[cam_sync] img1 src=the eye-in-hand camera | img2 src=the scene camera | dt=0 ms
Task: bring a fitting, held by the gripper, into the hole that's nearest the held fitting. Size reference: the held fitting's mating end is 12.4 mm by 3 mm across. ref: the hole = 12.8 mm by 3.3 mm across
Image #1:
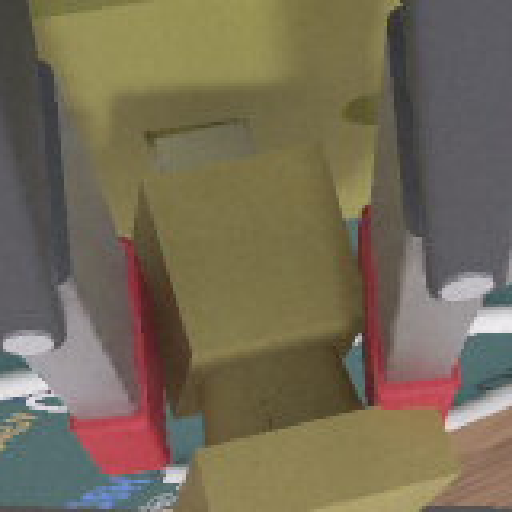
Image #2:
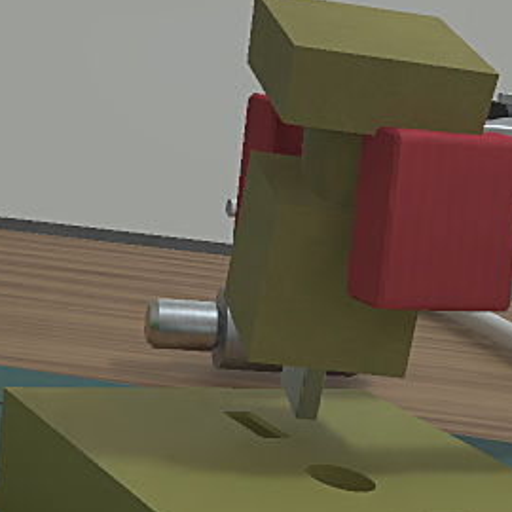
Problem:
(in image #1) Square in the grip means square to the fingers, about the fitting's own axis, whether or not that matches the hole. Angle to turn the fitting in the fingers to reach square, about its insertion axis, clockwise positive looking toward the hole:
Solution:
-14°
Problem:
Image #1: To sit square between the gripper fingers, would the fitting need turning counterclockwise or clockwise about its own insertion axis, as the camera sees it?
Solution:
Counterclockwise
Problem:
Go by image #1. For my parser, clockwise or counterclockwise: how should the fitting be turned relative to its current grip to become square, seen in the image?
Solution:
counterclockwise
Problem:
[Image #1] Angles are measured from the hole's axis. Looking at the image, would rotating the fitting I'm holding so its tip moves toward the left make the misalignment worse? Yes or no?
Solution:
Yes
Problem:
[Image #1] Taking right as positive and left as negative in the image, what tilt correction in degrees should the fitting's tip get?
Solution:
11°
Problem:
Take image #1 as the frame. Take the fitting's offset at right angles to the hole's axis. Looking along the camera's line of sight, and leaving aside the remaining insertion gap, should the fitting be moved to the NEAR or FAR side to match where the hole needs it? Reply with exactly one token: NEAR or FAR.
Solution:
FAR
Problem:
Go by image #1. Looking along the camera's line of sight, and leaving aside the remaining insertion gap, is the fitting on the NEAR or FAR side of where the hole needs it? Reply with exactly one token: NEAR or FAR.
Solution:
NEAR
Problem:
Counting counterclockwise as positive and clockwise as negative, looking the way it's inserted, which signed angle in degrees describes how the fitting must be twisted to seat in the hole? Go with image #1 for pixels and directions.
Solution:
14°
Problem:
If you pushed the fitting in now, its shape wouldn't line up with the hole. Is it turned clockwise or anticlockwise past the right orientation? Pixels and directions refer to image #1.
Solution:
It's turned clockwise past it.
